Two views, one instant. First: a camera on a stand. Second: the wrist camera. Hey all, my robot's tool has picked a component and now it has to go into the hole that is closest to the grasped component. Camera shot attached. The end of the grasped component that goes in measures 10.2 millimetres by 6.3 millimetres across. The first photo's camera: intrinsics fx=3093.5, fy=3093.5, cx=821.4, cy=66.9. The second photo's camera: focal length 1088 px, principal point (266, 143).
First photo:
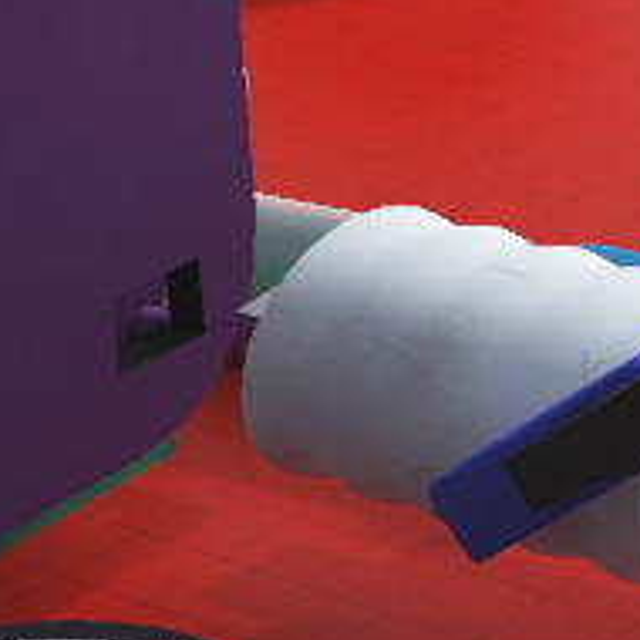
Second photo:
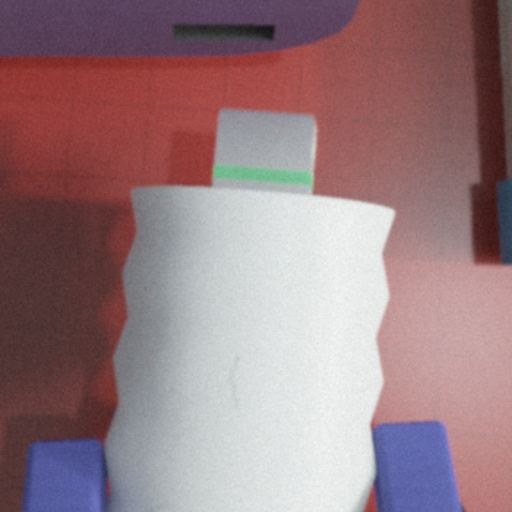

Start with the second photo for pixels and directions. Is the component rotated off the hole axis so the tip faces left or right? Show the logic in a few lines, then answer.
Tip at (269, 116)
30 mm back along its center line: (245, 395)
If it were straight, that would be at (270, 396)
The difference has a component of 25.2 px left
At about 9.48 px/mm, that's 25.2 / 9.48 = 2.7 mm
Its tail end leans asin(2.7 / 30) = 5° that way, so its tip points right
So: right
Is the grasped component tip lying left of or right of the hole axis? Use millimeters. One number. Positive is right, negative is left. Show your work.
Tip at (269, 116), hole at (223, 32)
Gap along the axis ≈ 9.4 mm
Pushed straight in, it lands at (269, 33)
Its miss has a component of 45.1 px right
Scale that way ≈ 9.03 px/mm
Offset = 45.1 / 9.03 = 5.0 mm
So: 5.0
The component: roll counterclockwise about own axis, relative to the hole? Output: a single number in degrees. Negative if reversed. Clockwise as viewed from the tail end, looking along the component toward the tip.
6
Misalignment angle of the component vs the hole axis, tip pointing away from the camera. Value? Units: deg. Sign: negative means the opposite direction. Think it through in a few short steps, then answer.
Tip at (269, 116)
30 mm back along its center line: (245, 395)
If it were straight, that would be at (270, 396)
The difference has a component of 0.0 px away from the camera
At about 0.78 px/mm, that's 0.0 / 0.78 = 0.0 mm
Its tail end leans asin(0.0 / 30) = 0° that way
So: 0
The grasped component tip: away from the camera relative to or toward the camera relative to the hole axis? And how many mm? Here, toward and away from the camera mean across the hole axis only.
0.2 mm away
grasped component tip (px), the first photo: (280, 317)
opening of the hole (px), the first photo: (159, 317)
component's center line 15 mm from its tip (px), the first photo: (409, 354)
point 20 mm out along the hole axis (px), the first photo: (341, 359)
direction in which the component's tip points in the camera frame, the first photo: [-0.82, -0.16, 0.55]
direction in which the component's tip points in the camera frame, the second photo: [0.09, -0.99, 0.15]
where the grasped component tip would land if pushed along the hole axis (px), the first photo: (197, 299)
